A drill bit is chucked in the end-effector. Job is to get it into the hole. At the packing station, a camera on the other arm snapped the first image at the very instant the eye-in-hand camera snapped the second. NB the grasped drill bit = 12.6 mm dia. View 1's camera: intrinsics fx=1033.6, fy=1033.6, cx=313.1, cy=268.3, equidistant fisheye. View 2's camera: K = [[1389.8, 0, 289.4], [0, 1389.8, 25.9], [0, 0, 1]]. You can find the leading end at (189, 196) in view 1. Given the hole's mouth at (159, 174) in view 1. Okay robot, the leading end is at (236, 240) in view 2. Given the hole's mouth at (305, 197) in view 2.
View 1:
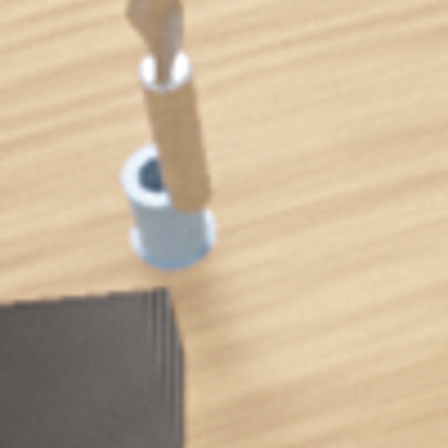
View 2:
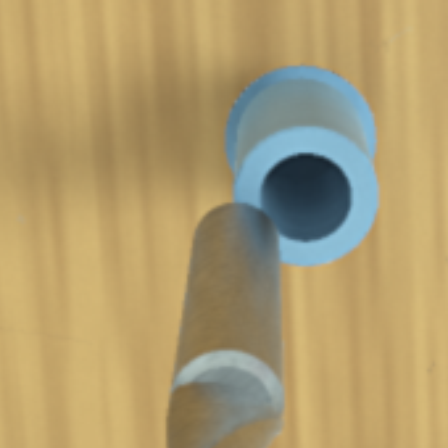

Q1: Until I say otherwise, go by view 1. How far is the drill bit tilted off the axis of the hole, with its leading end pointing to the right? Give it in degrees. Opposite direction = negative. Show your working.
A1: Leading end at (189, 196)
50 mm back along its center line: (166, 76)
If it were straight, that would be at (166, 76)
The difference has a component of 0.1 px to the left
At about 4.29 px/mm, that's 0.1 / 4.29 = 0.0 mm
Its tail end leans asin(0.0 / 50) = 0° that way
Answer: 0
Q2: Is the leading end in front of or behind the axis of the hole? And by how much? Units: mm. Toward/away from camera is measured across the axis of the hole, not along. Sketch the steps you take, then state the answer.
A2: View 1: leading end at (189, 196), hole at (159, 174)
View 2: leading end at (236, 240), hole at (305, 197)
Let g be the gap along the axis, d the offset away from view 1's camera, and s the offset to the right in view 1
s ≈ 6.7 mm
In view 1 it looks -7.6 mm out along the axis: 0.59 g + 0.8 d - 0.02 s = -7.6
In view 2 it looks -10.6 mm across the axis (right is positive): 0.99 d - 0.13 s = -10.6
Solving: g = 0.7 mm, d = -9.8 mm
Answer: In front, 9.8 mm
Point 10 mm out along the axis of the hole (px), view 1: (155, 152)
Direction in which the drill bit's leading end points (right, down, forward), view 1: [0.01, 0.50, 0.86]
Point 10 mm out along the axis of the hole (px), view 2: (307, 220)
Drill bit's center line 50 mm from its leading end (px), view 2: (227, 395)
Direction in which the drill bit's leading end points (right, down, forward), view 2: [-0.02, -0.19, 0.98]
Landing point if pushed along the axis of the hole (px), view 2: (236, 239)
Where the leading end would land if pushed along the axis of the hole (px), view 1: (189, 197)
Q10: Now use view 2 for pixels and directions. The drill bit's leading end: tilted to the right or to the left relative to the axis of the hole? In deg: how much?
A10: 0°
